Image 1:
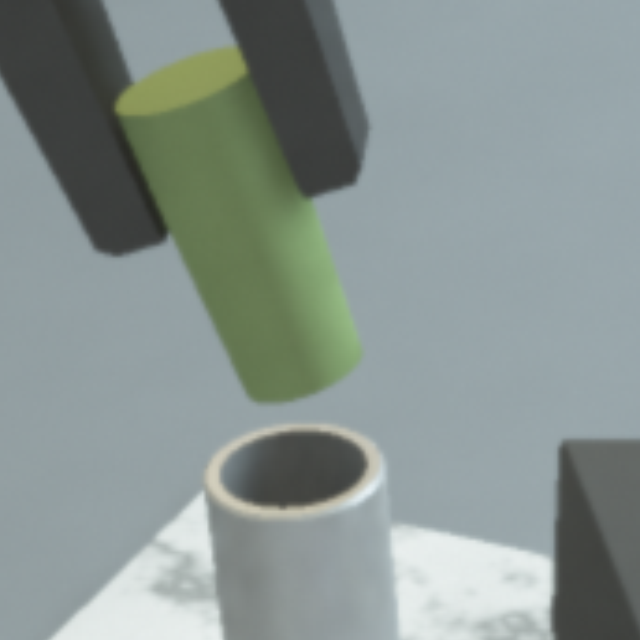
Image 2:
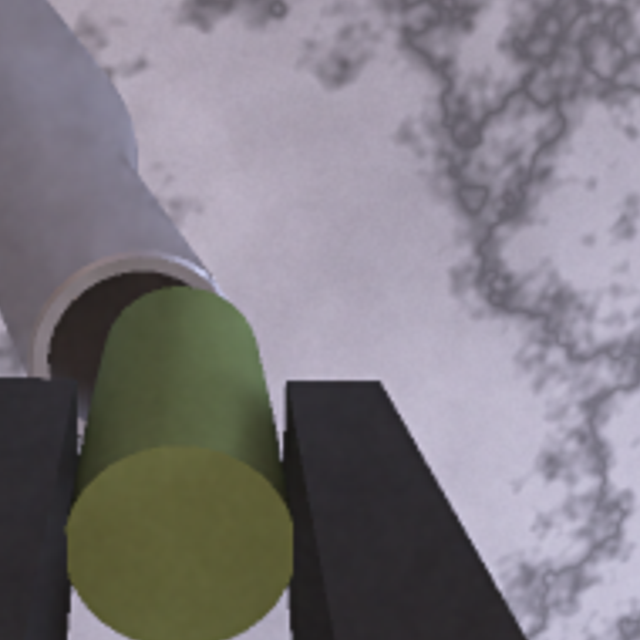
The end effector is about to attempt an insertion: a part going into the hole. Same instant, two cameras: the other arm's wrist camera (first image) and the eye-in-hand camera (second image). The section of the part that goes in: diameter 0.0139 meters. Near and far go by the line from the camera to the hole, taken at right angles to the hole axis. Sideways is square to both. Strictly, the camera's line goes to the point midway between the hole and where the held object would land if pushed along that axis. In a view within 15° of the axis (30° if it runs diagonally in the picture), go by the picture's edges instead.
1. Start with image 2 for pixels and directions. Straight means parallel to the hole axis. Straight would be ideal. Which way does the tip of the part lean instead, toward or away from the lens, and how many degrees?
Away from the lens, 10°
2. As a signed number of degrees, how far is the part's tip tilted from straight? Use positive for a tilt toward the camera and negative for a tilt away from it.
-10°
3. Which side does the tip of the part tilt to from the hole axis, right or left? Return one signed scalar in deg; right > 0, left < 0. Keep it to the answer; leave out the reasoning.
12
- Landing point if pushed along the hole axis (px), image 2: (153, 314)
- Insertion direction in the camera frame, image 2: [-0.28, -0.34, 0.90]
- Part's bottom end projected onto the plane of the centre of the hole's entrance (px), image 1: (312, 449)
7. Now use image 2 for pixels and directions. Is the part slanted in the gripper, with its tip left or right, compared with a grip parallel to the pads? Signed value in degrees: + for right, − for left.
0
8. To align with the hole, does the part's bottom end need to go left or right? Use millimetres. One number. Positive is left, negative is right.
3
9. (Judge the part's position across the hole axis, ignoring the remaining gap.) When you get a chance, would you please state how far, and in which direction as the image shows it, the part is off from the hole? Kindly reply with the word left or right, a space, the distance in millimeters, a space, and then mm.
right 3 mm
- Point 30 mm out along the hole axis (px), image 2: (235, 528)
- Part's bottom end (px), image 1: (304, 371)
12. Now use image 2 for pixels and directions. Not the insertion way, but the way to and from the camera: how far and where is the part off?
2 mm too close to the camera
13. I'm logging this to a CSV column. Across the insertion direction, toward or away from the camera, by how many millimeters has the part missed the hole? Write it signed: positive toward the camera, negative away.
2
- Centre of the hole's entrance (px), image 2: (134, 352)
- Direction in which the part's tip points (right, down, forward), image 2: [-0.02, -0.30, 0.95]
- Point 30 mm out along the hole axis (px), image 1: (264, 197)
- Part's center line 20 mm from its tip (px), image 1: (232, 193)
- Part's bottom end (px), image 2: (181, 359)
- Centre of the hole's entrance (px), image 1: (293, 468)
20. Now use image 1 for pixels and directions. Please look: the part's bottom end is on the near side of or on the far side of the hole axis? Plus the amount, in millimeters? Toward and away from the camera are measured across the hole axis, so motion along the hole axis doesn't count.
Far side, 3 mm
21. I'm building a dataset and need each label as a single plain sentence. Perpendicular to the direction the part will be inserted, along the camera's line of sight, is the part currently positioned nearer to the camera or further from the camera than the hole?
It is positioned further from the camera.
